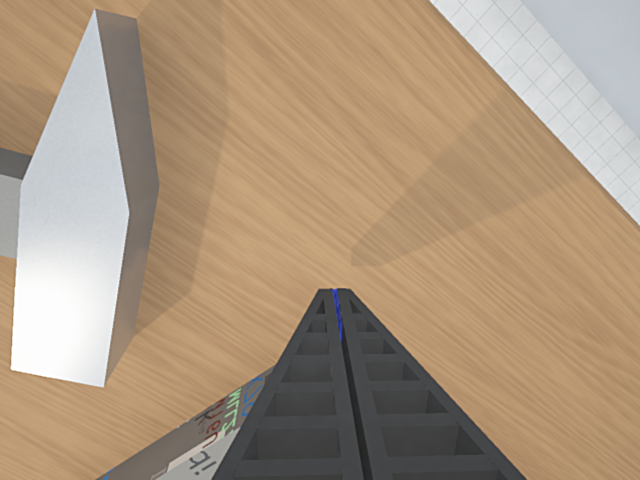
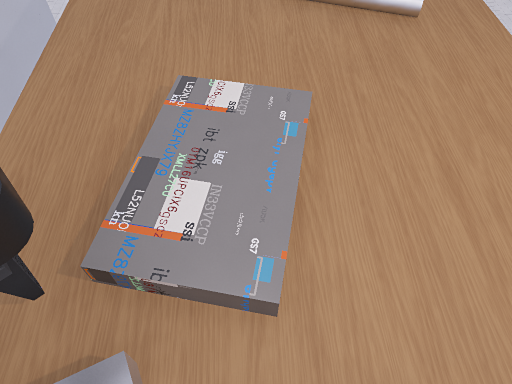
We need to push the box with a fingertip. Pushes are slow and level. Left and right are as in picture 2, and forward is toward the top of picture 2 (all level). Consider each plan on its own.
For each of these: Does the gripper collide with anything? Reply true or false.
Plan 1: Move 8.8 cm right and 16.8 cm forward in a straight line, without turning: true
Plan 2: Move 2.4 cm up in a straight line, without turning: false
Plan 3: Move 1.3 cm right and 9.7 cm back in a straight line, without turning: true
